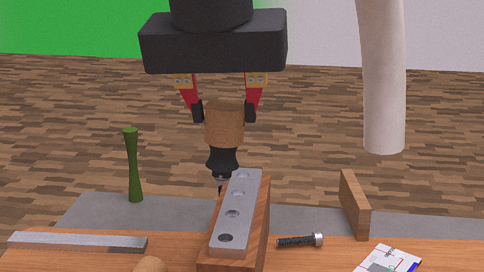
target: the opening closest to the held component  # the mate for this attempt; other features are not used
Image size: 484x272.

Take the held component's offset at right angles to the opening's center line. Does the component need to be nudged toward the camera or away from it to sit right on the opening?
Toward it
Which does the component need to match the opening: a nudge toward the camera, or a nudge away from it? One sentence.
It needs a nudge toward the camera.
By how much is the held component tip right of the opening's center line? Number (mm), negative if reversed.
-3.4
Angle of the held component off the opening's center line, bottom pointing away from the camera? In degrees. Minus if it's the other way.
-1
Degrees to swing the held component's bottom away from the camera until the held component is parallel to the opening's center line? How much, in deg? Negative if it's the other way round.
1
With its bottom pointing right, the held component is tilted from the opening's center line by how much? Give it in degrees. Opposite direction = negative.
-4
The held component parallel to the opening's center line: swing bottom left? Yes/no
no
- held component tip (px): (221,182)
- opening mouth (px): (225,237)
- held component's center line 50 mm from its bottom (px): (224,132)
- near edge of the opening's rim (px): (225,242)
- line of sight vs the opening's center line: 57°
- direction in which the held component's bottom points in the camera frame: [-0.07, 0.93, 0.36]
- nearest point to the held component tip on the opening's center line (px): (224,186)
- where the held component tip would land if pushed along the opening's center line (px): (221,233)
